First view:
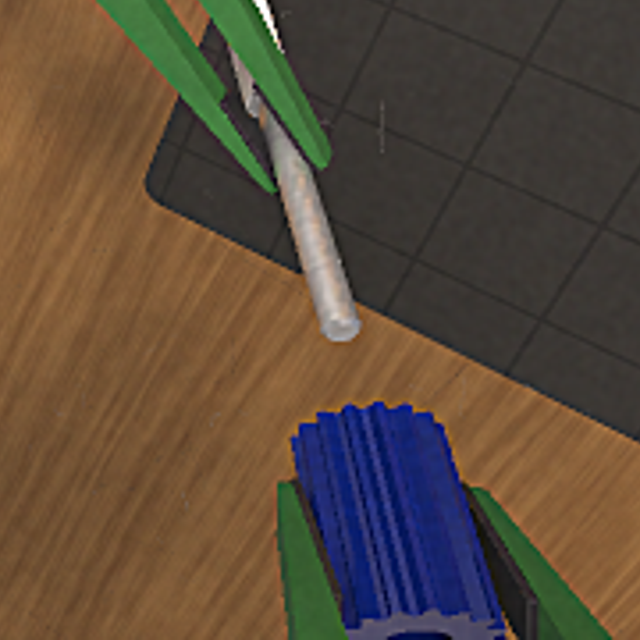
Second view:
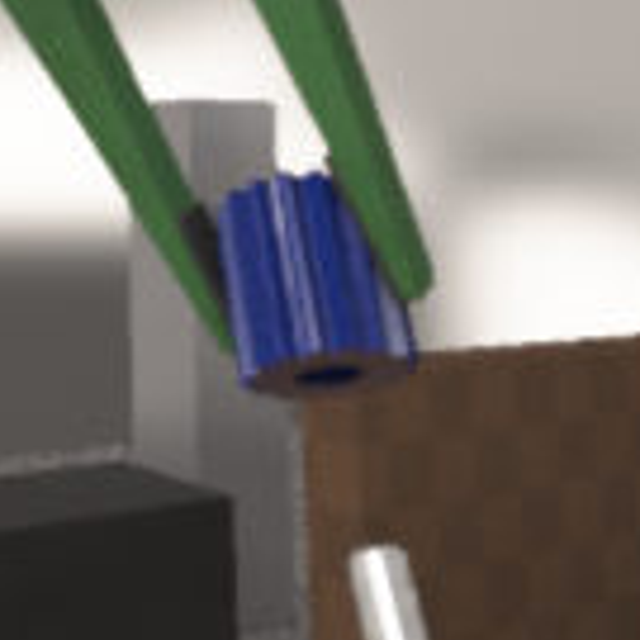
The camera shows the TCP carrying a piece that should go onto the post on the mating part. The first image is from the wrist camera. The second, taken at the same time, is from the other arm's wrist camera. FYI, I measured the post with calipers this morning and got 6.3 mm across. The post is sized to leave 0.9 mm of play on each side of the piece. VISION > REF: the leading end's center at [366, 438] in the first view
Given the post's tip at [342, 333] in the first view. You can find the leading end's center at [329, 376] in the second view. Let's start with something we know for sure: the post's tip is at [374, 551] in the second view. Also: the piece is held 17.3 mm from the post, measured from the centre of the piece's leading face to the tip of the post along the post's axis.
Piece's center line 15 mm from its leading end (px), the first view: [400, 576]
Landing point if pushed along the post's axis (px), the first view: [327, 309]
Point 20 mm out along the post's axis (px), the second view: [331, 373]
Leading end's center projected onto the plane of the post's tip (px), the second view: [368, 537]
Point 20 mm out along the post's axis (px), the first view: [388, 482]
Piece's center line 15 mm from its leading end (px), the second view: [306, 251]
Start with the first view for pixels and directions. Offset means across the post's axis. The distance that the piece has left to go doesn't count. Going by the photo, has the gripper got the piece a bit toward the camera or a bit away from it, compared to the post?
A bit toward the camera, 7.6 mm.
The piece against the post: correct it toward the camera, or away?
away
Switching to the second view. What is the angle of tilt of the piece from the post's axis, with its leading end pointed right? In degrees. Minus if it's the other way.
-3
